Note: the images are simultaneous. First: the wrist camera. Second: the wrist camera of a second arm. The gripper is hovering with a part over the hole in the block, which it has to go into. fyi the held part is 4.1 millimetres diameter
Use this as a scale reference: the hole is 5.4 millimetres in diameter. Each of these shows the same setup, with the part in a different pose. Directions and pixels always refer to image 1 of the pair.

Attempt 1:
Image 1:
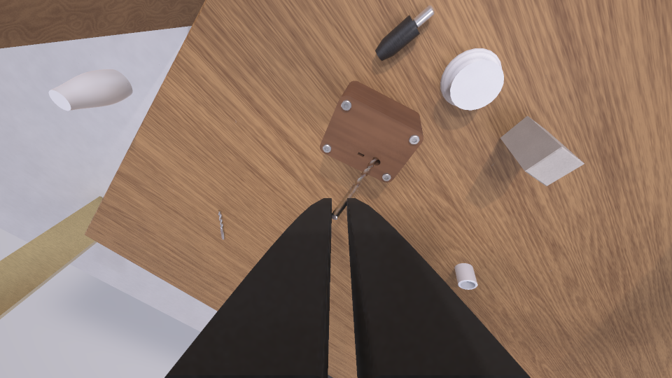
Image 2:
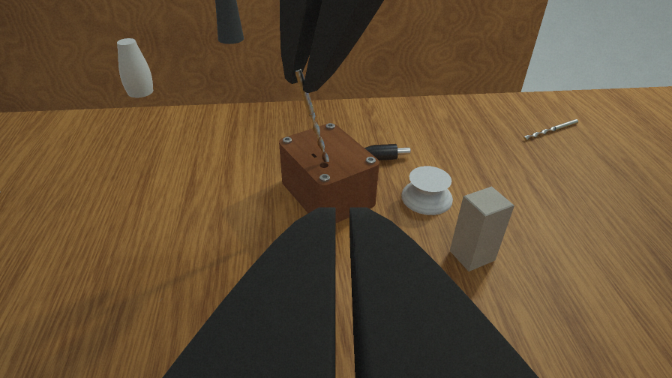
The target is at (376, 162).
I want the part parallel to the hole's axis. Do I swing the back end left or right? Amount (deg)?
Right, 16°
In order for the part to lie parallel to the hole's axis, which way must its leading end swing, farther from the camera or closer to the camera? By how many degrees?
Farther, 4°

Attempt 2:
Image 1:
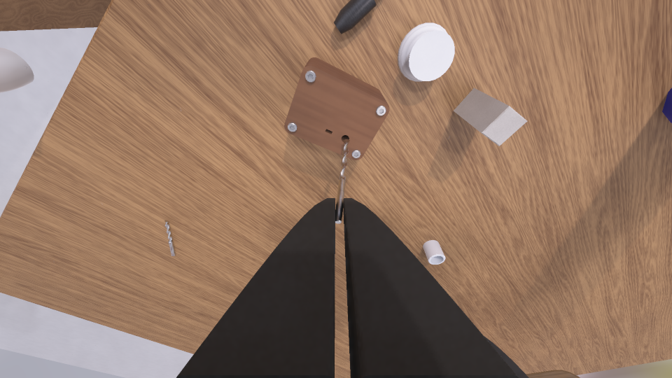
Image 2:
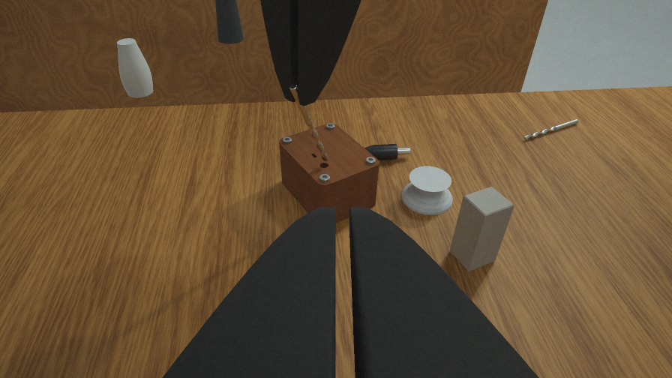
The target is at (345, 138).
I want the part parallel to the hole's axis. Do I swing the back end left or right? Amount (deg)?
Right, 8°
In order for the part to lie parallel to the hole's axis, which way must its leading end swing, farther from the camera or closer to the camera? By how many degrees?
Farther, 20°

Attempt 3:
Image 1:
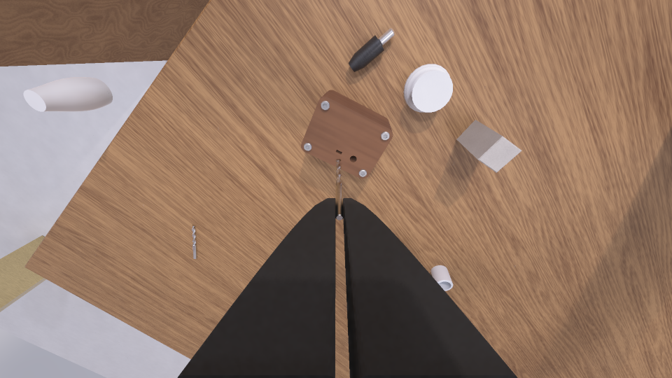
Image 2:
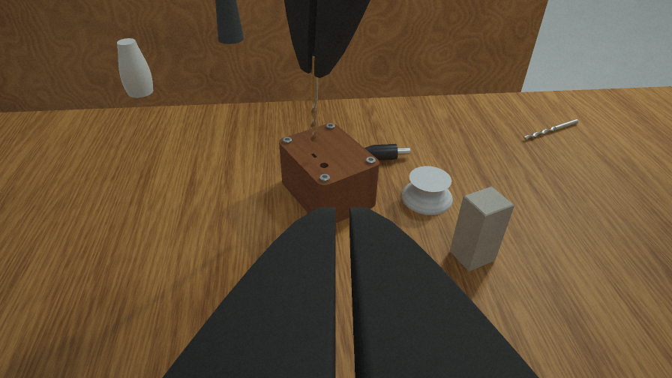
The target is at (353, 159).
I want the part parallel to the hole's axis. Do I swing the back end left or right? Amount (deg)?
Left, 7°
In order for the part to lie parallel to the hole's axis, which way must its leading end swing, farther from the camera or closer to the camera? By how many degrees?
Farther, 5°

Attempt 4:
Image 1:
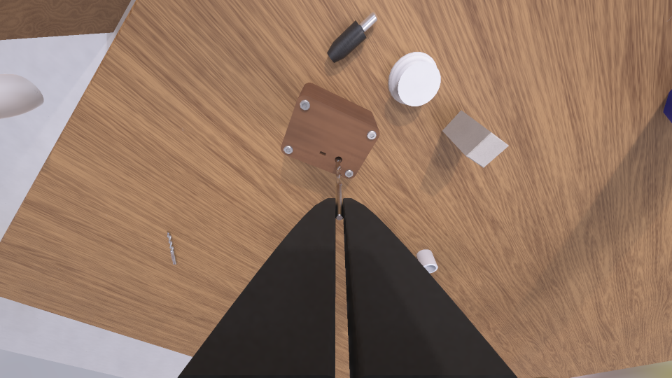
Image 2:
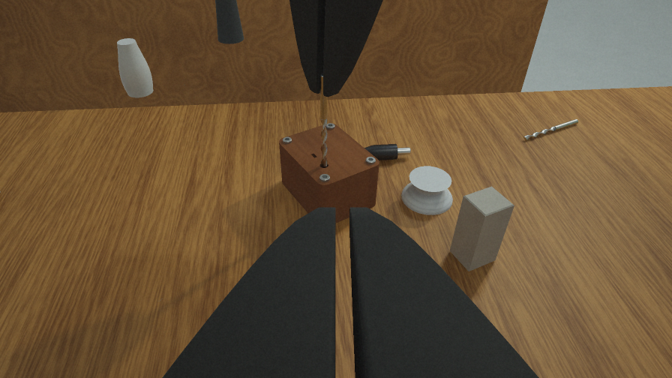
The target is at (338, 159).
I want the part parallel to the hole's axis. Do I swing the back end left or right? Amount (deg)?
0°
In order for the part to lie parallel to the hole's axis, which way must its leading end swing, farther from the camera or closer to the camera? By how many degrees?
0°
